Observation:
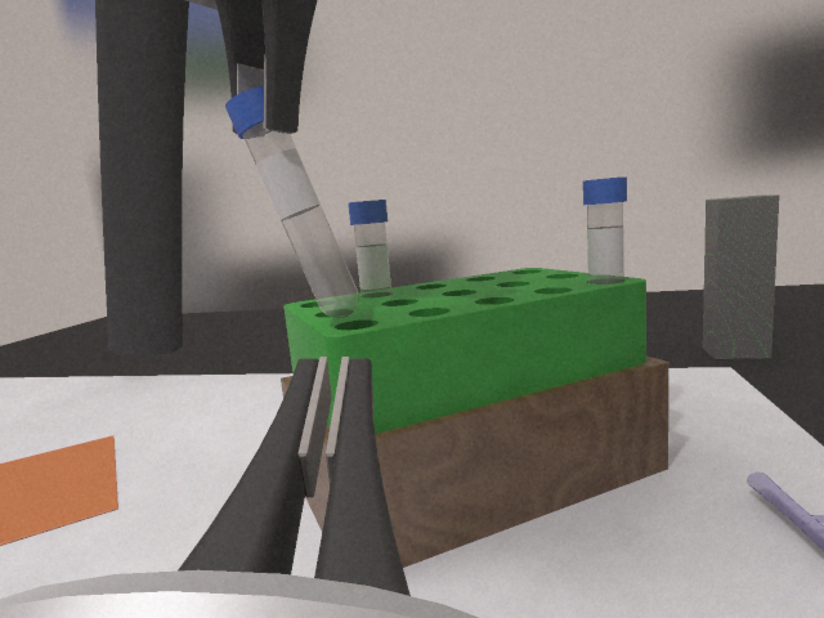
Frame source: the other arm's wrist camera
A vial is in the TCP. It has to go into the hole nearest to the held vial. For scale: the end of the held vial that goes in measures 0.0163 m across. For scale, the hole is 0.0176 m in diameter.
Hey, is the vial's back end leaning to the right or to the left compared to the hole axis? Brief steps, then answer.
Tip at (346, 316)
50 mm back along its center line: (293, 196)
If it were straight, that would be at (331, 187)
The difference has a component of 38.9 px to the left
At about 2.66 px/mm, that's 38.9 / 2.66 = 14.6 mm
Its back end leans asin(14.6 / 50) = 17° that way, so its tip points to the right
Answer: Left

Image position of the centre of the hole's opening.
(356, 324)

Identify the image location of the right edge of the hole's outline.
(378, 322)

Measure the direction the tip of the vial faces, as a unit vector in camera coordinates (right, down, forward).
[0.38, 0.91, 0.17]

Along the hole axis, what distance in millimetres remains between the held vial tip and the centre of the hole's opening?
3.8 mm

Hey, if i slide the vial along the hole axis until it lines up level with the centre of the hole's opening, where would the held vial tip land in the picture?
(347, 325)
